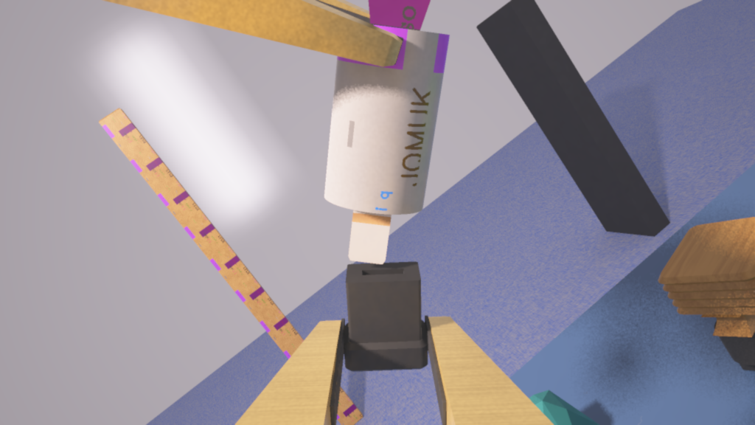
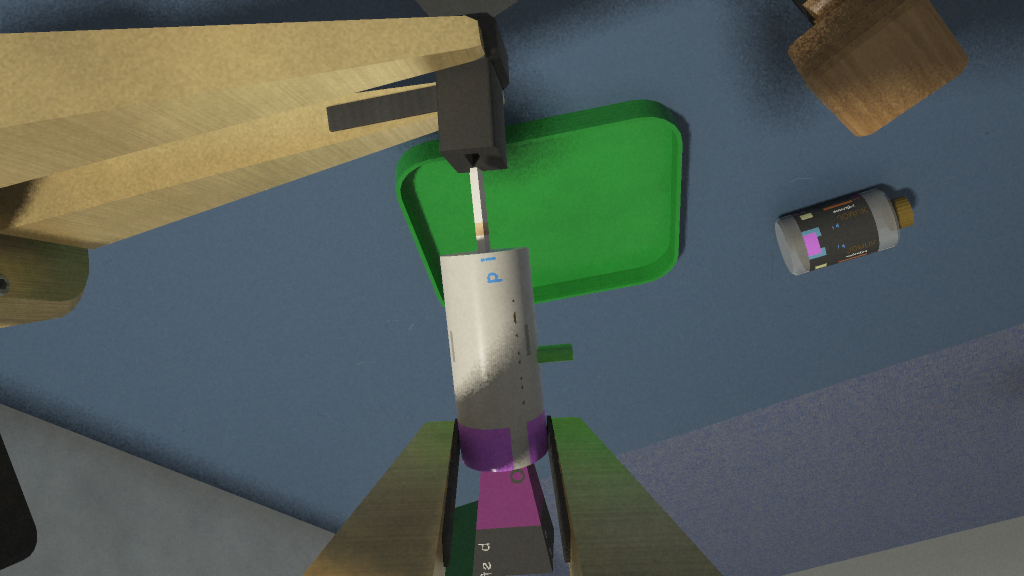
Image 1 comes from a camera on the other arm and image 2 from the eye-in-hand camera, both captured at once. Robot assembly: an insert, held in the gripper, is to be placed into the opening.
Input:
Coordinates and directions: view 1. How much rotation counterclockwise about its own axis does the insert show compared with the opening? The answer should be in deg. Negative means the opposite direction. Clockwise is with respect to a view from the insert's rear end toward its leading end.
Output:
-2
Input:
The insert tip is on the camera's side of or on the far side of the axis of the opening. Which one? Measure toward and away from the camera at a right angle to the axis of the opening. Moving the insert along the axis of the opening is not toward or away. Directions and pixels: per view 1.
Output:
far side
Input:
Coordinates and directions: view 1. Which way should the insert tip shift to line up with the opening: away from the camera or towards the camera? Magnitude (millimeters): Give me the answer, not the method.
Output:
towards, 0.7 mm
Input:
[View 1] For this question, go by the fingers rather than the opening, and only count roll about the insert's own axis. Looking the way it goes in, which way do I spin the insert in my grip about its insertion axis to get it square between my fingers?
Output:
Clockwise
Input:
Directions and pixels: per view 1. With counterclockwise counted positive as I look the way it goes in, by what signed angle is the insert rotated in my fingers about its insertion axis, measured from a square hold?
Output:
5°
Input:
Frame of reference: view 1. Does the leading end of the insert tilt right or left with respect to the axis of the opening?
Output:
left
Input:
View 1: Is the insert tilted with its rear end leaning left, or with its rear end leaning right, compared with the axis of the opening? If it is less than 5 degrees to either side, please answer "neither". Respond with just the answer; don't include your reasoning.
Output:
right
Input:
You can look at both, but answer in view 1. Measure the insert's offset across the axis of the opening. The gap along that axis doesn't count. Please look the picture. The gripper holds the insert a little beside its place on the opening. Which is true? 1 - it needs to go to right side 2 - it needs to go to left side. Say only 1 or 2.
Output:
1
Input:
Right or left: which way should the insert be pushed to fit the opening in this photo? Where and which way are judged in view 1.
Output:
It should be pushed to the right.
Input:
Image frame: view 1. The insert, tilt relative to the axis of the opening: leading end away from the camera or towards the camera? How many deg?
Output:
towards, 1 degree
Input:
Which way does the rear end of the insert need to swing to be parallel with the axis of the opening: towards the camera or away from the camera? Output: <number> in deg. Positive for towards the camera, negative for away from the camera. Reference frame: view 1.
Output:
1
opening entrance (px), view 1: (382, 271)
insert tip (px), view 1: (366, 261)
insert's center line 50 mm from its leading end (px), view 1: (393, 41)
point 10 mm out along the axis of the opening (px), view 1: (381, 232)
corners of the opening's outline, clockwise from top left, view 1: (362, 270), (403, 268), (404, 273), (361, 275)
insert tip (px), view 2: (476, 169)
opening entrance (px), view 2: (475, 160)
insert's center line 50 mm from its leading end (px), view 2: (503, 437)
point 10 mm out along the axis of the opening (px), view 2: (478, 213)
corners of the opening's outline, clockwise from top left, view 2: (463, 154), (477, 153), (486, 166), (473, 167)
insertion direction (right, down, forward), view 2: [-0.06, -1.00, 0.07]
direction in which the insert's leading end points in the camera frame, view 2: [-0.10, -0.99, -0.08]
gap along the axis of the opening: 2.6 mm
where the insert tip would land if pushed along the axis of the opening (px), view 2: (475, 155)
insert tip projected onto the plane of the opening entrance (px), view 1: (366, 271)
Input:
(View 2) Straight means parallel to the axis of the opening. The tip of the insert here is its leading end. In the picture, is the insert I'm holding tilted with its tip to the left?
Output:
Yes
